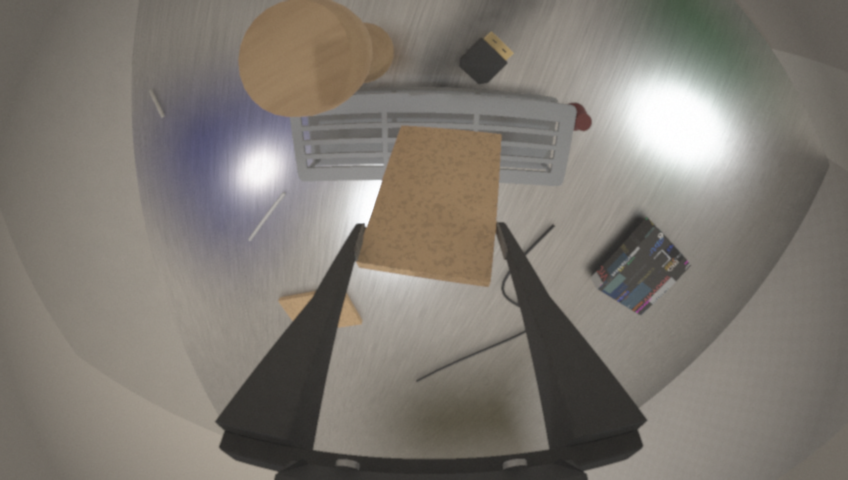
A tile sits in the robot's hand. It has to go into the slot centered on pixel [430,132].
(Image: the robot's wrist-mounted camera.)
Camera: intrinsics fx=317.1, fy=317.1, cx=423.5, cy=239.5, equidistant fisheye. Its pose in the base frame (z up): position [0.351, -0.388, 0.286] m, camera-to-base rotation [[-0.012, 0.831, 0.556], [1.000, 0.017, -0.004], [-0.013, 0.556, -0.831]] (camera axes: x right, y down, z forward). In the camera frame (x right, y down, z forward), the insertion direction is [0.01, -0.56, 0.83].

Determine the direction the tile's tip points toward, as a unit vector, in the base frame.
[-0.46, 0.17, -0.87]

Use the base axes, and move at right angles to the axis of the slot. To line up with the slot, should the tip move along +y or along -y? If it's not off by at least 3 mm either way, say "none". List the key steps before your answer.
Move right ≈ -12.3 mm, along [-0.01, 1.00, 0.00]
Move toward the bottom of the picture ≈ 9.7 mm, along [1.00, 0.01, 0.00]
y: -12.3 × 1.0 + 9.7 × 0.01 = -12.2 mm
Final answer: -y

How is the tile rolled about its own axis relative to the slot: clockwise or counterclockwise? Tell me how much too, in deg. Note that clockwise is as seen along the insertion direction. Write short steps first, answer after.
Across its tip, its midline runs from [402, 129] to [500, 138]
Matched to the slot, that would run from [401, 127] to [500, 139]
So it's rolled about 2° counterclockwise
Final answer: 2° counterclockwise

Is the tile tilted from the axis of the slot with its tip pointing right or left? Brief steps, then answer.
Tip at [450, 132]
50 mm back along its center line: [437, 196]
If it were straight, that would be at [457, 159]
The difference has a component of 17.8 px left
At about 2.05 px/mm, that's 17.8 / 2.05 = 8.7 mm
Its rear end leans asin(8.7 / 50) = 10° that way, so its tip points right
Final answer: Right

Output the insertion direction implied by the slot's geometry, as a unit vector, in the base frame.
[0.00, 0.00, -1.00]

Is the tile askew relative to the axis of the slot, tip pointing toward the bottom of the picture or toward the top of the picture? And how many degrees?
27° up

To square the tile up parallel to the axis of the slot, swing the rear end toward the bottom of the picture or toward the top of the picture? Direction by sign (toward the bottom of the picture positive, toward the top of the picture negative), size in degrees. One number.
-27

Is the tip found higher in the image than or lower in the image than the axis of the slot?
Higher

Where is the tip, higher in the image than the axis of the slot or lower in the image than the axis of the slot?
Higher

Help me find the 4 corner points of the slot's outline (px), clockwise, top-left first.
[387, 127], [473, 129], [472, 139], [387, 137]

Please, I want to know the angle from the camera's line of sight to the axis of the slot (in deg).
14

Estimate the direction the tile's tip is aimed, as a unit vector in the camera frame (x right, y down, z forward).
[0.19, -0.86, 0.47]

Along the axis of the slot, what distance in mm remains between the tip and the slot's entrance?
Hard to tell from nearly end-on: probably 21 to 45 mm. A side view would help.

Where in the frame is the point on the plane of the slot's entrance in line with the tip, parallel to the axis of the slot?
[447, 120]
